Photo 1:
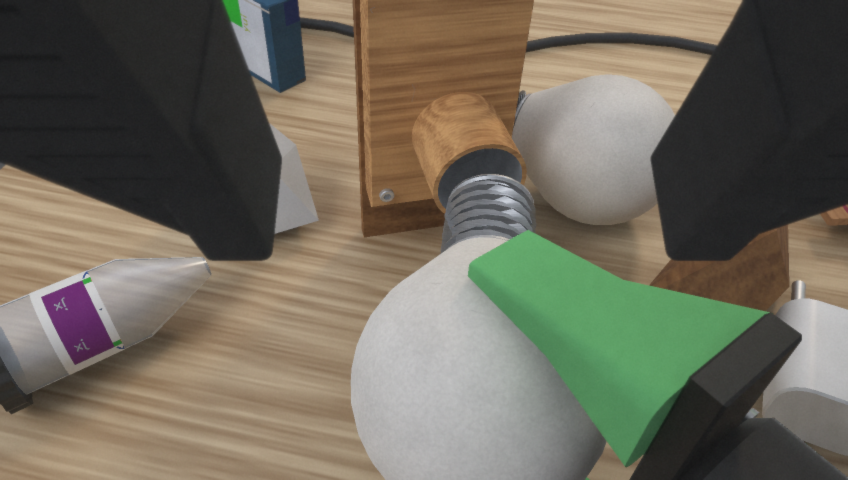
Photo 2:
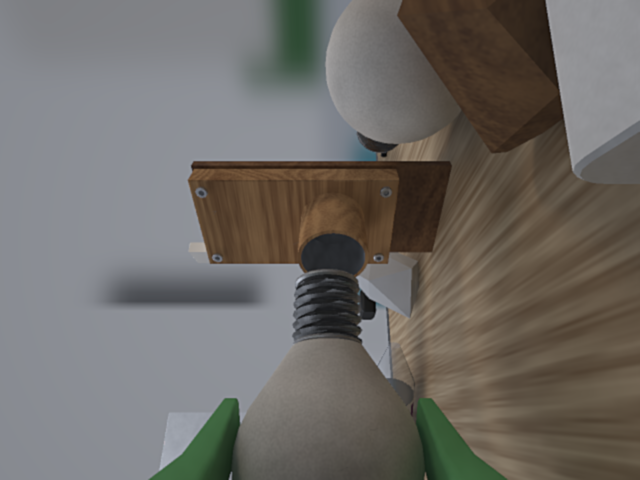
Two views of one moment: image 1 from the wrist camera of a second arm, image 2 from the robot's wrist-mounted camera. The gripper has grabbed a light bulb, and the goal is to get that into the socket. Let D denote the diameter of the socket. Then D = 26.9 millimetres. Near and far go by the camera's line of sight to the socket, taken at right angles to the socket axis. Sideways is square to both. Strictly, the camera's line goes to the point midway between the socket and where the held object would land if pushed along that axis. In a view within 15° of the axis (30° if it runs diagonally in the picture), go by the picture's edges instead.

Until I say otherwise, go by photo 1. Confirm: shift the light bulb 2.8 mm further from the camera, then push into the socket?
Not yet. Swing the light bulb's back end 19 deg to the right and 8 deg further from the camera, pivoting on its leading end. Then make that move, and push it straight in.

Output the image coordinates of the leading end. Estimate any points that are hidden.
(490, 205)

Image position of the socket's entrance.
(480, 184)

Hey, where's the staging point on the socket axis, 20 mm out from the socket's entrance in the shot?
(501, 228)

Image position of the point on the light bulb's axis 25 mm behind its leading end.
(487, 269)

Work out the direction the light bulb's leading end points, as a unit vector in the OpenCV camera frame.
[0.11, -0.71, 0.70]

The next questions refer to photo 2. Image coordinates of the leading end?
(326, 282)

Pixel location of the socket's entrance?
(333, 258)

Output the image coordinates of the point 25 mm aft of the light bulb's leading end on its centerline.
(327, 346)

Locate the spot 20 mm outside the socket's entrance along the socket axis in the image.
(333, 293)

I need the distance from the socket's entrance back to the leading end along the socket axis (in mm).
12.8 mm

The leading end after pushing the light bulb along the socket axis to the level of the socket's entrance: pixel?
(327, 260)

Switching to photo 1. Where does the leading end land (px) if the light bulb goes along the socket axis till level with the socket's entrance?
(477, 178)

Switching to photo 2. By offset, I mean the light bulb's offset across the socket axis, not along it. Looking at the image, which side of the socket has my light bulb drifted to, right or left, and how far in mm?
Left, 2.5 mm

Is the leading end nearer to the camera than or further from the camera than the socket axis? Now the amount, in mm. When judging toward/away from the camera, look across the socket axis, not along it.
further, 1.2 mm

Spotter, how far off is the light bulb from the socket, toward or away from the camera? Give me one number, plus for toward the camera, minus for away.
-1.2 mm
